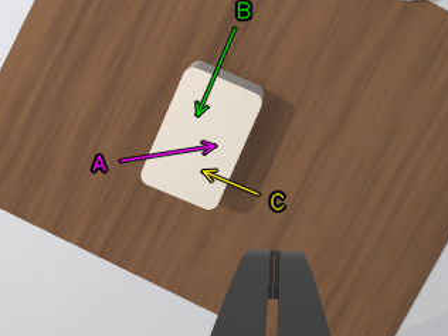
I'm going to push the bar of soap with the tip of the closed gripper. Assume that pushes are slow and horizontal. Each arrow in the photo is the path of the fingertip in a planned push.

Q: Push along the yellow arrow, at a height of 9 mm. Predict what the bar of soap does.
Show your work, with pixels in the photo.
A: The push goes from [258, 194] to [203, 171].
In the photo, it goes mostly left.
The center of mass is at [204, 133].
The push's line passes below the center of mass.
Pushing left, below the center of mass, turns it clockwise.
Answer: It slides, and turns clockwise by about 25° (seen from above).
